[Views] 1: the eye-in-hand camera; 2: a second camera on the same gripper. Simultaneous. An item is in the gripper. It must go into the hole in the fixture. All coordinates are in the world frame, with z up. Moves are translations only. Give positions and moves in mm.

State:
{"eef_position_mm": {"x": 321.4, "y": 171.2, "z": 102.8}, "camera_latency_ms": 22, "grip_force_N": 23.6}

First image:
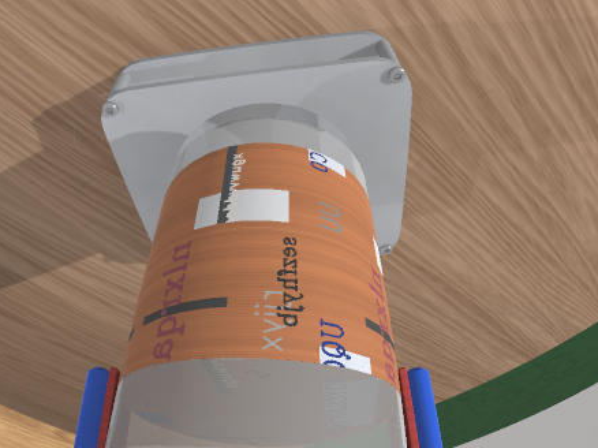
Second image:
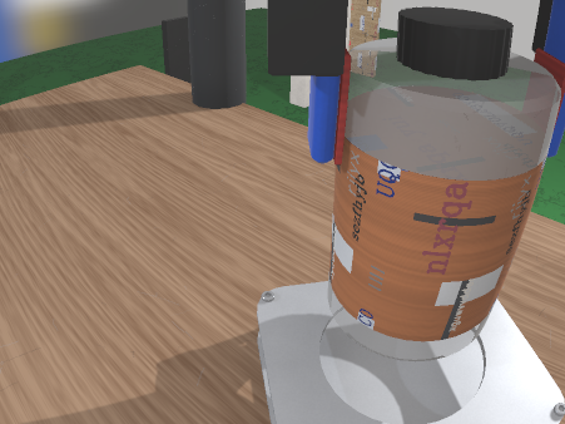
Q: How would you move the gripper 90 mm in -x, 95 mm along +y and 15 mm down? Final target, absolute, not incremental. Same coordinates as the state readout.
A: {"x": 231.4, "y": 266.2, "z": 87.8}
